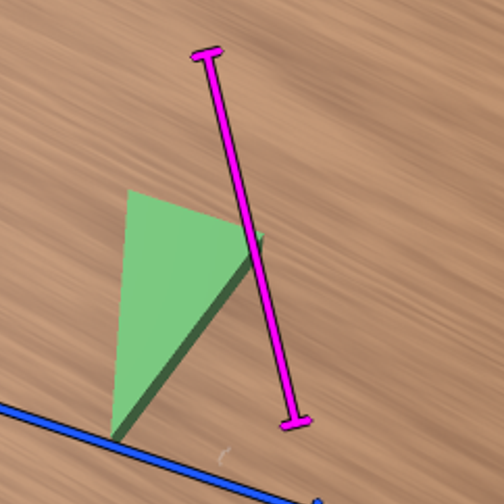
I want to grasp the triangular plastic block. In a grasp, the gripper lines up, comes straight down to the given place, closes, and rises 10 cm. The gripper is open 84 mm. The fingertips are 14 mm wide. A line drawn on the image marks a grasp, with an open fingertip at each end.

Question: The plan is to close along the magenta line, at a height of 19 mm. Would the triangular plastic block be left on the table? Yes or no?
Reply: Yes
